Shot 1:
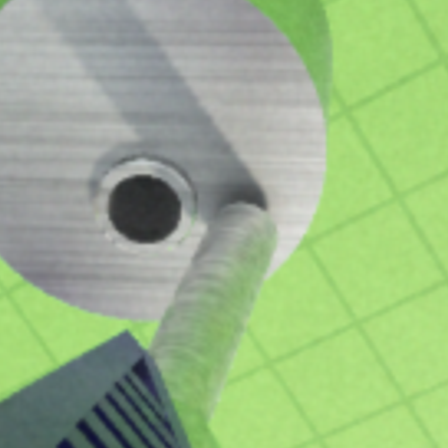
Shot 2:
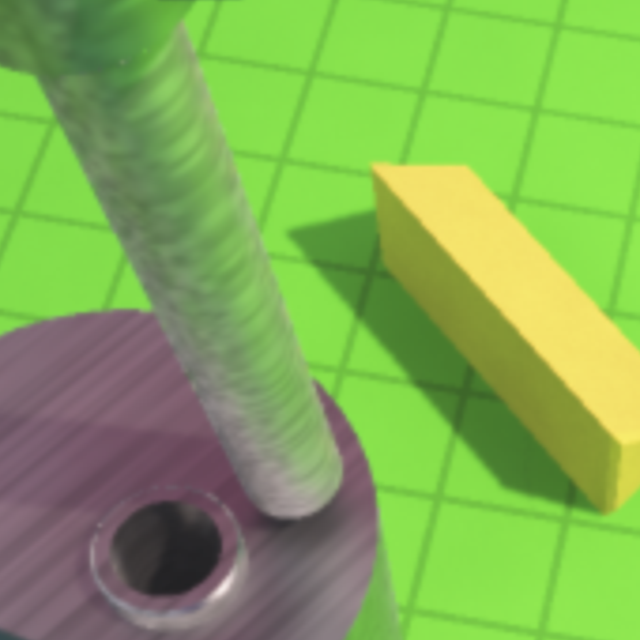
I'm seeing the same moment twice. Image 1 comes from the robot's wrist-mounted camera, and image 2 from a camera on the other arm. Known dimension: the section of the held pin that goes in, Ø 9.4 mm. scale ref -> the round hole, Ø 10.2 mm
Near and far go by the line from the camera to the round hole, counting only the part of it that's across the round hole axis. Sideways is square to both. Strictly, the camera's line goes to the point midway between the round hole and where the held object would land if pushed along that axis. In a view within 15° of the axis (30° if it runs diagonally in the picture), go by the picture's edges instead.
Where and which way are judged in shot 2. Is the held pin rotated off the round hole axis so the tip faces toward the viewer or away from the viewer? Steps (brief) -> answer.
If it were straight, the held pin would be seen about 36° from end-on
It's seen about 33° from end-on
Its back end leans 36 - 33 = 3° toward the viewer, so its tip points away from the viewer
Answer: Away
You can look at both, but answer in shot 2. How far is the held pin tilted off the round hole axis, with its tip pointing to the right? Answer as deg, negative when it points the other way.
+5
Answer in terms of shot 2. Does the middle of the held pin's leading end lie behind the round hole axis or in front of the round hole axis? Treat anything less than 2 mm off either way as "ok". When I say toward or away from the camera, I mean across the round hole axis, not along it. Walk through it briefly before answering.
Shot 2: tip at [292, 472], round hole at [165, 548]
Shot 1: tip at [243, 235], round hole at [144, 209]
Let g be the gap along the axis, d the offset away from shot 2's camera, and s the offset to the right in shot 2
s ≈ 13.2 mm
In shot 2 it looks 2.1 mm out along the axis: 0.57 g + 0.82 d - 0.07 s = 2.1
In shot 1 it looks -1.3 mm out along the axis: 0.41 g - 0.9 d + 0.11 s = -1.3
Solving: g = 0.5 mm, d = 3.3 mm
Answer: Behind
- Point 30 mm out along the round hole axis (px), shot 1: [106, 311]
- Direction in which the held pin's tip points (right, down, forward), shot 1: [0.30, -0.40, 0.87]
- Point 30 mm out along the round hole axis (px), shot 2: [59, 315]
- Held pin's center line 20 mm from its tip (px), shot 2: [234, 338]
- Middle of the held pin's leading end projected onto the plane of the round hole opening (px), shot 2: [293, 476]
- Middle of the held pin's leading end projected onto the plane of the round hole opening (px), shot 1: [243, 233]
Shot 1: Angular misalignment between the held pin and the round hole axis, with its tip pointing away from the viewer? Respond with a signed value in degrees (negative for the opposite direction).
-2
